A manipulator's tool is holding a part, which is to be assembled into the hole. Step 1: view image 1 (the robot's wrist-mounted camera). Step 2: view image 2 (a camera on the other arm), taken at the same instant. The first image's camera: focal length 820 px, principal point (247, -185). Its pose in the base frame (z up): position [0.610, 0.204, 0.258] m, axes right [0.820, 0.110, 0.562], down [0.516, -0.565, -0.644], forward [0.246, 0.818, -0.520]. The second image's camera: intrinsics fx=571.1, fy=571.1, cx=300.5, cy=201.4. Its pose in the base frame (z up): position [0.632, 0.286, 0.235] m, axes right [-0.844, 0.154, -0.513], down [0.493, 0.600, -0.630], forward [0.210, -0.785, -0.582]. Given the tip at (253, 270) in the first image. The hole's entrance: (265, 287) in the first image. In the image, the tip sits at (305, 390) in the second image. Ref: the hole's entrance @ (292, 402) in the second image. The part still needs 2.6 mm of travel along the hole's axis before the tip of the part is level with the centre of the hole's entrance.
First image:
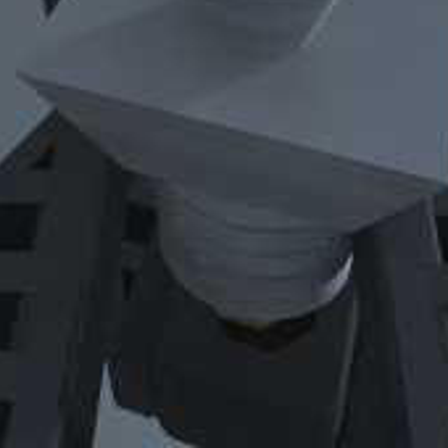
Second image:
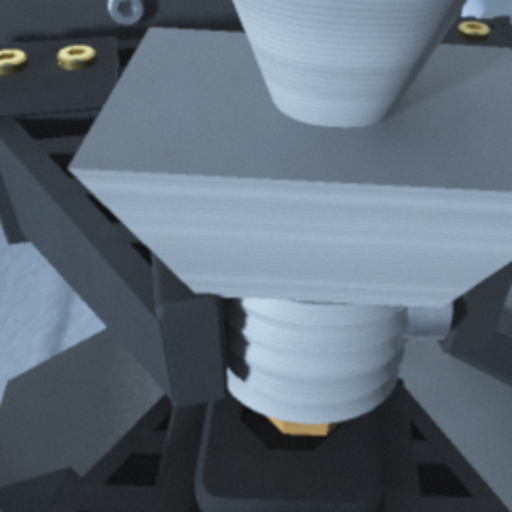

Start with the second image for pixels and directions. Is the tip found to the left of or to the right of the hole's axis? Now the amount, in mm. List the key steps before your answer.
Tip at (305, 390), hole at (292, 402)
Gap along the axis ≈ 2.6 mm
Pushed straight in, it lands at (304, 403)
Its miss has a component of 12.1 px right
Scale that way ≈ 8.45 px/mm
Offset = 12.1 / 8.45 = 1.4 mm
So: 1.4 mm right

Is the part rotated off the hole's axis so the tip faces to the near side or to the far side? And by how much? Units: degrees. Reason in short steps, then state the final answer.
If it were straight, the part would be seen about 35° from end-on
It's seen about 33° from end-on
Its rear end leans 35 - 33 = 2° to the near side, so its tip points to the far side
So: 2° to the far side

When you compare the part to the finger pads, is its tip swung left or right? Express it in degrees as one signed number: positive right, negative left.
-1

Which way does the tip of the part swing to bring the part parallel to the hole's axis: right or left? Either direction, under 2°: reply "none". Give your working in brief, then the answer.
Tip at (305, 390)
30 mm back along its center line: (325, 183)
If it were straight, that would be at (318, 176)
The difference has a component of 7.8 px right
At about 12.0 px/mm, that's 7.8 / 12.0 = 0.6 mm
Its rear end leans asin(0.6 / 30) = 1° that way, so its tip points left
So: none

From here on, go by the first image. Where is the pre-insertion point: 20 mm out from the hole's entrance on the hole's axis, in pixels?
(273, 180)

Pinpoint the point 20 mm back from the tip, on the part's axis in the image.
(256, 153)

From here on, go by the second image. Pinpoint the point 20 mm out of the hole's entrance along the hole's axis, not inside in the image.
(297, 282)

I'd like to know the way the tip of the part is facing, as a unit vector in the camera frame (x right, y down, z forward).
[-0.05, 0.78, 0.62]

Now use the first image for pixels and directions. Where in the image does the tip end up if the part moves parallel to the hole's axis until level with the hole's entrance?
(252, 282)

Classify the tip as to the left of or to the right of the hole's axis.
left

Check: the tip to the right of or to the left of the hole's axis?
left

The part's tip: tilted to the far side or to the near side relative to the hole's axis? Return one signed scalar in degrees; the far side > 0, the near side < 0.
-2

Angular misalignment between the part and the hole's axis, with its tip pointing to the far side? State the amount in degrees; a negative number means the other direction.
-2
